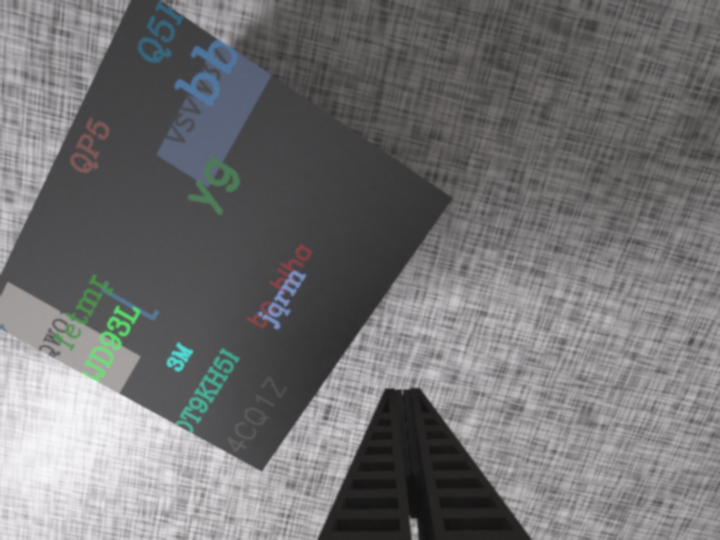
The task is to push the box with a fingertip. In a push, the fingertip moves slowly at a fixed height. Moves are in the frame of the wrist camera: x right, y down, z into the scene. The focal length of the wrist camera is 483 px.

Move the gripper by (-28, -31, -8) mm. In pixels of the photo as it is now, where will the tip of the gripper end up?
(299, 302)

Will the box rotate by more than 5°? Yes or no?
No
